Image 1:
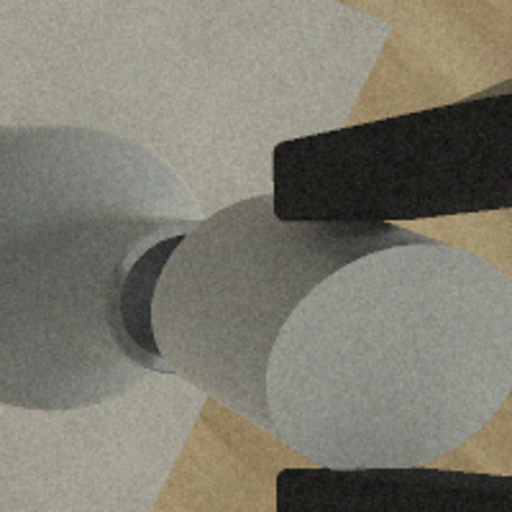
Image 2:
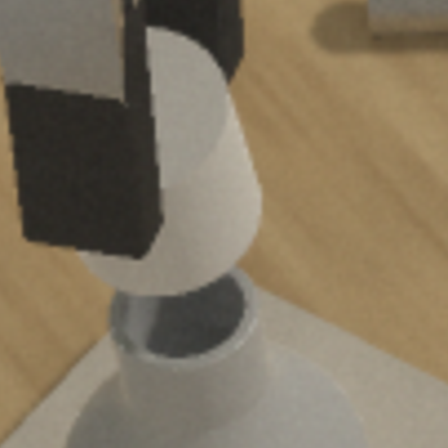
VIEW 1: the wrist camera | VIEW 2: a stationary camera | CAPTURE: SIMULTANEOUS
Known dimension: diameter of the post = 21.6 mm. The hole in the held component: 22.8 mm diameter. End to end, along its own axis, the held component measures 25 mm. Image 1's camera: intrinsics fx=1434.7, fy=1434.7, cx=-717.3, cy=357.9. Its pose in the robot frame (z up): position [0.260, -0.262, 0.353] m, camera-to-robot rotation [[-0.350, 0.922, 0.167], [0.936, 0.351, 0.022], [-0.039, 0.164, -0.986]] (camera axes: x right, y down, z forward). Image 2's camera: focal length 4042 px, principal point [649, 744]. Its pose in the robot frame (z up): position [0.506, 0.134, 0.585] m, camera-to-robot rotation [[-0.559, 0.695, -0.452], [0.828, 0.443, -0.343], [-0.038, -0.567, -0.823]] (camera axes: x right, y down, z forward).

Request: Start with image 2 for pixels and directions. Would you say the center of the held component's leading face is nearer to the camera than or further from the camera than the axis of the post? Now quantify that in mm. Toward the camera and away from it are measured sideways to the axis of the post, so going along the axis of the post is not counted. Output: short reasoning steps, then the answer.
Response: Image 2: leading end at [166, 213], post at [183, 309]
Image 1: leading end at [261, 296], post at [186, 298]
Let g be the gap along the axis, d the offset away from image 2's camera, and s the offset to the right in image 2
s ≈ 0.3 mm
In image 2 it looks 13.2 mm out along the axis: 0.66 g + 0.75 d = 13.2
In image 1 it looks 7.7 mm out along the axis: 0.51 g - 0.53 d + 0.68 s = 7.7
Solving: g = 17.2 mm, d = 2.4 mm
Answer: 2.4 mm further

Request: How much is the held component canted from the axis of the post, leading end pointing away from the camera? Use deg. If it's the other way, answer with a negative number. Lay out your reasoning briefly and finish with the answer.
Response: If it were straight, the held component would be seen about 43° from end-on
It's seen about 35° from end-on
Its tail end leans 43 - 35 = 8° nearer to the camera, so its leading end points further from the camera
Answer: 8

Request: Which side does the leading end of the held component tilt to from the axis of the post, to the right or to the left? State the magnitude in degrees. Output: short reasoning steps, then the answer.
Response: Leading end at [166, 213]
10 mm back along its center line: [151, 173]
If it were straight, that would be at [156, 163]
The difference has a component of 6.5 px to the left
At about 7.38 px/mm, that's 6.5 / 7.38 = 0.9 mm
Its tail end leans asin(0.9 / 10) = 5° that way, so its leading end points to the right
Answer: 5 degrees right

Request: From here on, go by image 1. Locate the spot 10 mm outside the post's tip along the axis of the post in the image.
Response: [230, 307]

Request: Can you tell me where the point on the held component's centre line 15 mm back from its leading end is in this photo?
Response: [337, 334]

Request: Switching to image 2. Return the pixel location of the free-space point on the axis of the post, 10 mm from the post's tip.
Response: [173, 262]

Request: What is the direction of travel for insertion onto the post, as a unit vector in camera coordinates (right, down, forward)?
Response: [0.04, 0.57, 0.82]

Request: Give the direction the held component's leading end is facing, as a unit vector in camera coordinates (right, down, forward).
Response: [0.09, 0.42, 0.90]

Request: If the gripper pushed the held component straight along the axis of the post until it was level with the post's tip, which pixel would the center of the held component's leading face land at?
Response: [182, 296]

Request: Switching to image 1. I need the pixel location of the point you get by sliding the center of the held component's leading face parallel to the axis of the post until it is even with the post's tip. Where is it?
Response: [182, 281]
